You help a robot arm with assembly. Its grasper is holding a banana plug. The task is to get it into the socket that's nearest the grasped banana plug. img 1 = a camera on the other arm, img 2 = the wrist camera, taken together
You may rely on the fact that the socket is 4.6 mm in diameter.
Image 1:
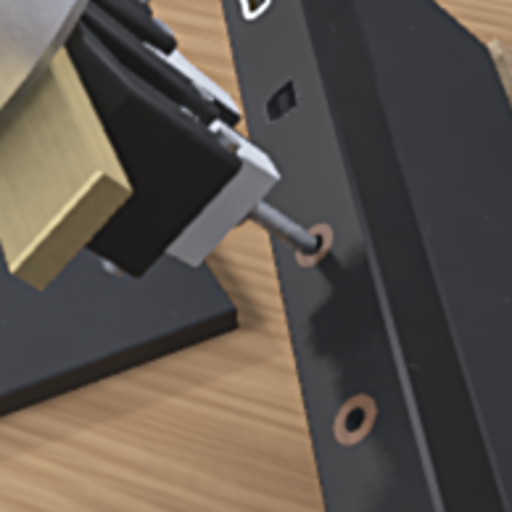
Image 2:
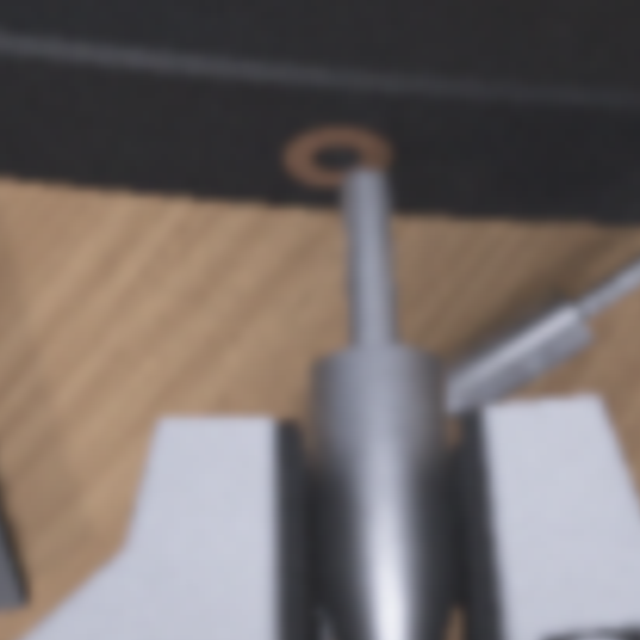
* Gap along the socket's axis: 2 mm
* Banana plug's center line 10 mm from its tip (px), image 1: [273, 222]
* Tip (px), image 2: [364, 177]
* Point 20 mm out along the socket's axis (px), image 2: [346, 370]
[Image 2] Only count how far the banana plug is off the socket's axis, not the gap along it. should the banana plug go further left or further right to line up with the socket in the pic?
further left
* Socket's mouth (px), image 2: [337, 157]
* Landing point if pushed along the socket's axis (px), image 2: [363, 157]
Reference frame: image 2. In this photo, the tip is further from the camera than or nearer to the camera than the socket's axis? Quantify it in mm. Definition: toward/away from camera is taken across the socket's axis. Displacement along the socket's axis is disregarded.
0 mm
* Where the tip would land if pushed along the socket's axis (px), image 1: [317, 252]
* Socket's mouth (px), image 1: [314, 245]
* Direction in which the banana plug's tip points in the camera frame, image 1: [0.70, 0.48, 0.53]
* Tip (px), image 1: [310, 247]
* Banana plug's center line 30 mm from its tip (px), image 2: [384, 515]
